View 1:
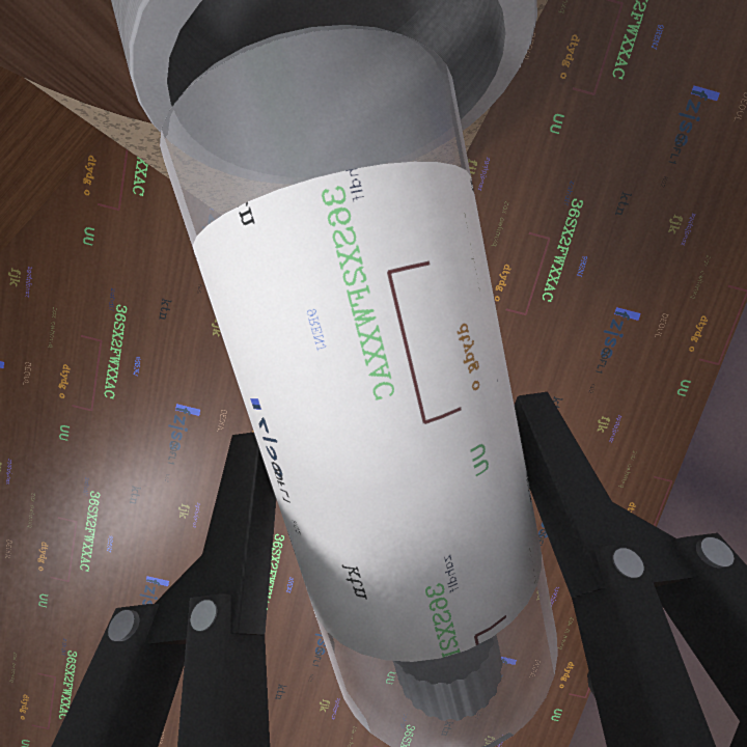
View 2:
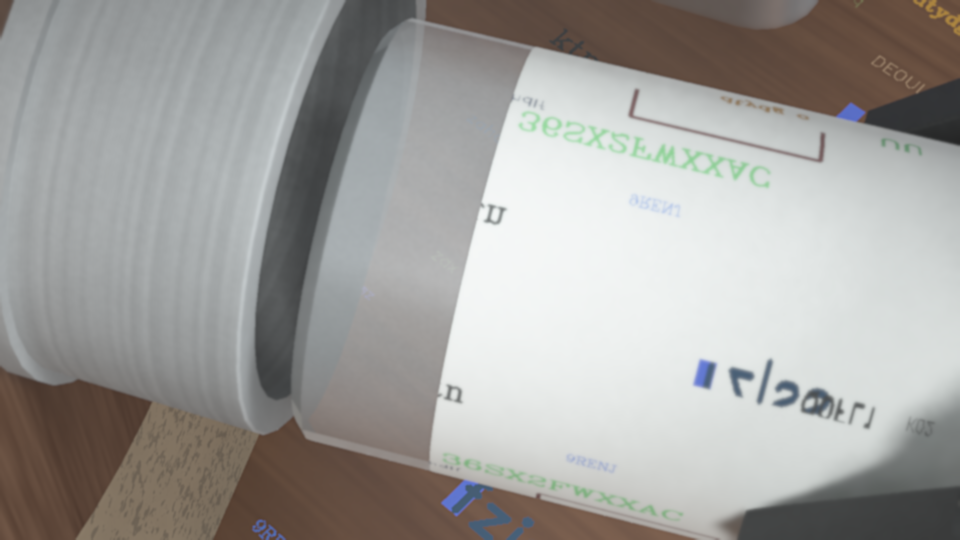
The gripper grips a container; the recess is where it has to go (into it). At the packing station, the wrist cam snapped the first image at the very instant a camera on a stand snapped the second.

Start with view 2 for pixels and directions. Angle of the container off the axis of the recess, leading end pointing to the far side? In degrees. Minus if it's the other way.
-4
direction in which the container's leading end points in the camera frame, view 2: [-0.97, -0.24, 0.08]
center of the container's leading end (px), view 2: (351, 227)
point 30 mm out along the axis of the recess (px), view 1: (366, 244)

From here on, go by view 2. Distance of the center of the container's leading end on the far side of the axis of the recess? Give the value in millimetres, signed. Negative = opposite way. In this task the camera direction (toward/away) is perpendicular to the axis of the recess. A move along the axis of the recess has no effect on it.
-4.0
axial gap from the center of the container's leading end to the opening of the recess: 4.3 mm

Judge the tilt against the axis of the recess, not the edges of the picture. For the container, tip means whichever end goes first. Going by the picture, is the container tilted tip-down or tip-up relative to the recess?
tip-down

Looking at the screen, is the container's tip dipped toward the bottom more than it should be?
Yes

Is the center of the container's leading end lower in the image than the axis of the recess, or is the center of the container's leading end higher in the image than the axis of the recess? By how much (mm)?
lower, 6.7 mm

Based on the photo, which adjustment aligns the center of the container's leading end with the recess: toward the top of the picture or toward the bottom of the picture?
up
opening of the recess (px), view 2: (342, 177)
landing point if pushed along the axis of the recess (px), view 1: (308, 115)
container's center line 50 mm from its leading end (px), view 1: (366, 346)
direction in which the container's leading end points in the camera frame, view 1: [-0.25, -0.95, -0.18]
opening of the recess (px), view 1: (341, 107)
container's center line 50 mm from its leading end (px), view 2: (682, 308)
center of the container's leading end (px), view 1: (311, 135)
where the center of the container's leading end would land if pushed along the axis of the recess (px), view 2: (323, 219)
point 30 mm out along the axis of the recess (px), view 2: (533, 230)
